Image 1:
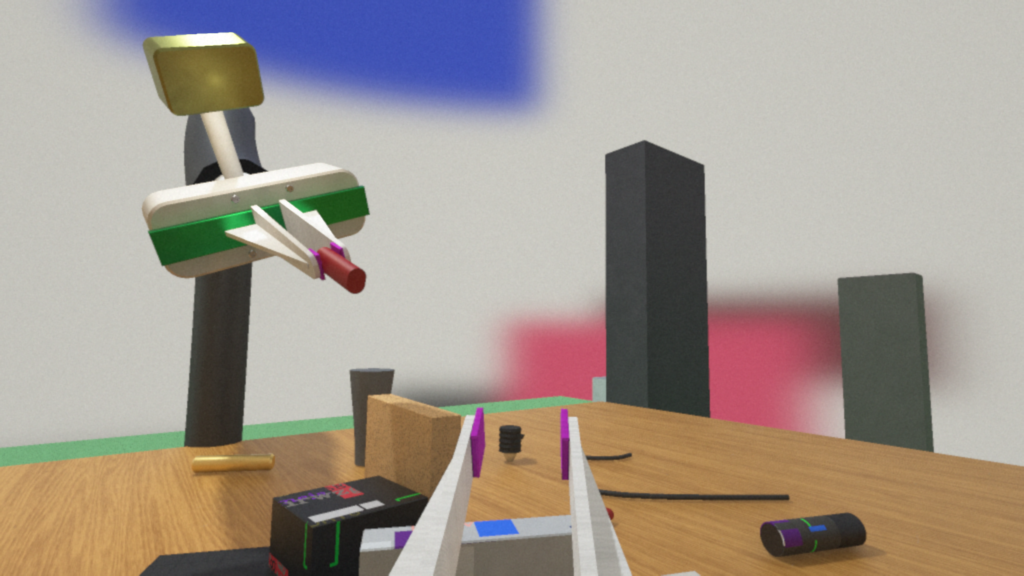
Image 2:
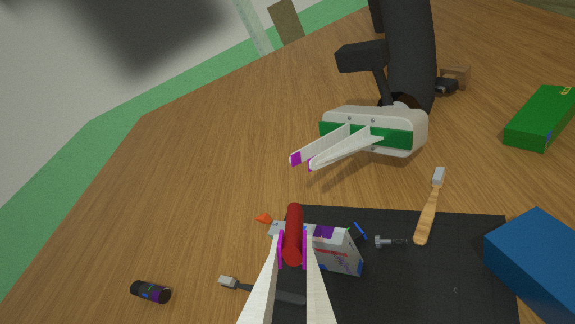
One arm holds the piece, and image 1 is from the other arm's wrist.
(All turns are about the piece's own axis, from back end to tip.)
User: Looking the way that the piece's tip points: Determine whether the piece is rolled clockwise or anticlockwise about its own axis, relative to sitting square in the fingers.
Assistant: anticlockwise
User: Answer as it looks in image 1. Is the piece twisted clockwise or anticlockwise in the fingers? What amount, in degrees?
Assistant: clockwise, 20 degrees
